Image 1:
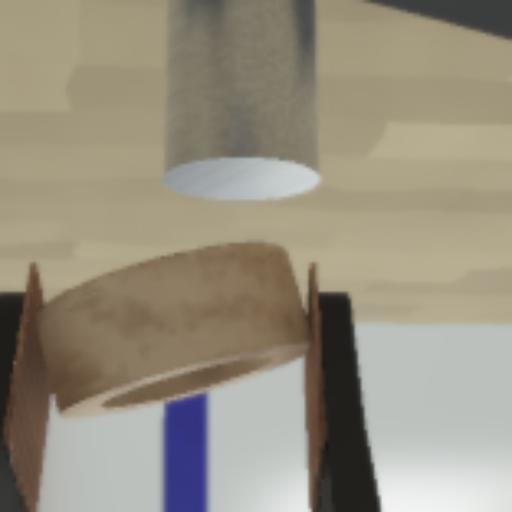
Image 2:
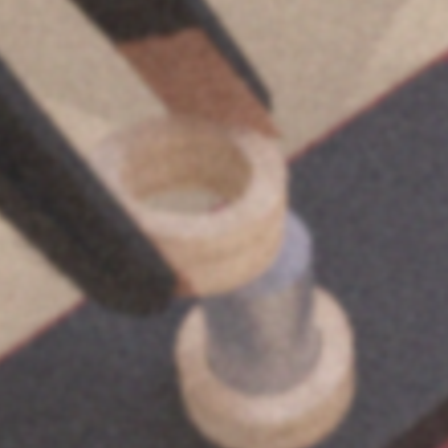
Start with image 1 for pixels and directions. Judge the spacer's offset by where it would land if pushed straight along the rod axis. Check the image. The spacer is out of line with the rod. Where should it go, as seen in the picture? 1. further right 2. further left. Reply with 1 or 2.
1
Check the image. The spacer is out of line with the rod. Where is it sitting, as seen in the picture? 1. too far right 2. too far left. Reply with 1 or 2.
2
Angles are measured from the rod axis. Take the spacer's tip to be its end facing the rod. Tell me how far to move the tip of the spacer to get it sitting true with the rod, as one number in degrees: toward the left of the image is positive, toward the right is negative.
-16°
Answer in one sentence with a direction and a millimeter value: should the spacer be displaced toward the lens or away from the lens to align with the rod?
It should be displaced 5 mm away from the lens.
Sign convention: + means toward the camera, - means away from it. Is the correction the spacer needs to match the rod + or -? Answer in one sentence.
The correction is -.
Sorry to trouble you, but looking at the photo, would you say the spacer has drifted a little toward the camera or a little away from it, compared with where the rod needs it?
toward
